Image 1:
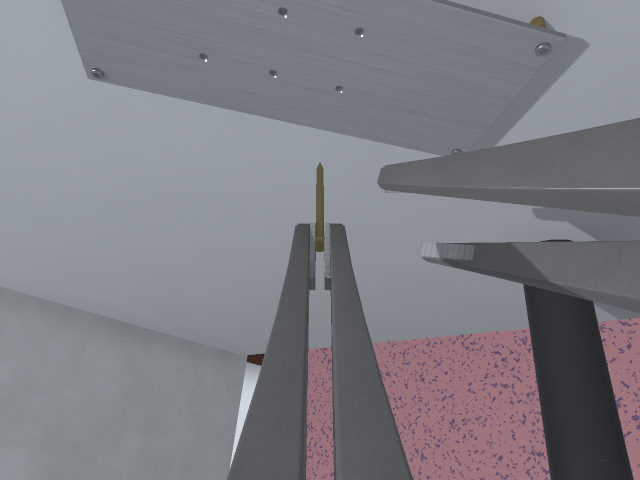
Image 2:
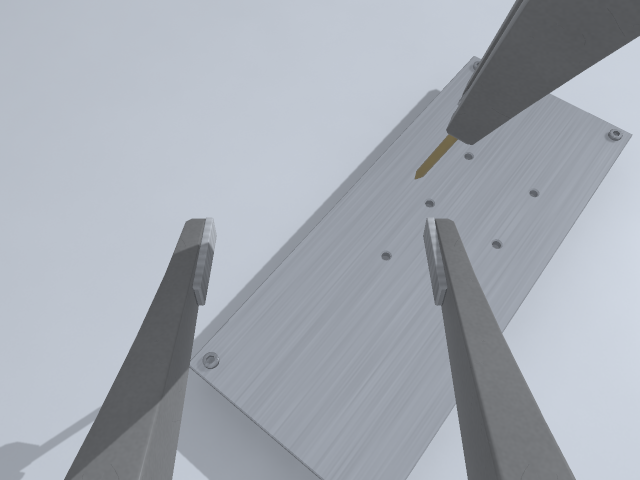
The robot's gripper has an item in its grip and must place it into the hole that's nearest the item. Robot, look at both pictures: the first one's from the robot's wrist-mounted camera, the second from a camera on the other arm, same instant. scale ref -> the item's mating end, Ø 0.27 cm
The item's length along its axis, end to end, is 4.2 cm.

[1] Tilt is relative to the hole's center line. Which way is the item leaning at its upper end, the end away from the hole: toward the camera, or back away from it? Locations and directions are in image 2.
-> Toward the camera
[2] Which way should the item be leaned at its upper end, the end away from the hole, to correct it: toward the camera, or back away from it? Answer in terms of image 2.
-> Back away from it
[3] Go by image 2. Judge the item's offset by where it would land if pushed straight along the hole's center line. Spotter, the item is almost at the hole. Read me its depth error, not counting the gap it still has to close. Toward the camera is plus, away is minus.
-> -4.4 mm
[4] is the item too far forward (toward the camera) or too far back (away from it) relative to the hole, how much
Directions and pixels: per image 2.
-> too far back, 4.4 mm
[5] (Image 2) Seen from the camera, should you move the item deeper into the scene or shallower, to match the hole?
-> Shallower
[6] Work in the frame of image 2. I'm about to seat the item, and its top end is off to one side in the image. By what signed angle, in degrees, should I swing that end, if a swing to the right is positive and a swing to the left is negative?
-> -15°
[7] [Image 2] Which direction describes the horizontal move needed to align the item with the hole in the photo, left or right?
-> Left
